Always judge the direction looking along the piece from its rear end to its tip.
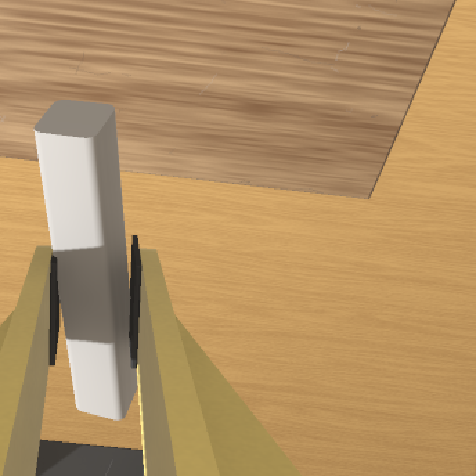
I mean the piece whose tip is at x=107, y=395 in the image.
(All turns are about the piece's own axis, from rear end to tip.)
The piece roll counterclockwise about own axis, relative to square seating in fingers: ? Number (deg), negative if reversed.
-20
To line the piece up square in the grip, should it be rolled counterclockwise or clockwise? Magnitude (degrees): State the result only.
counterclockwise, 20°
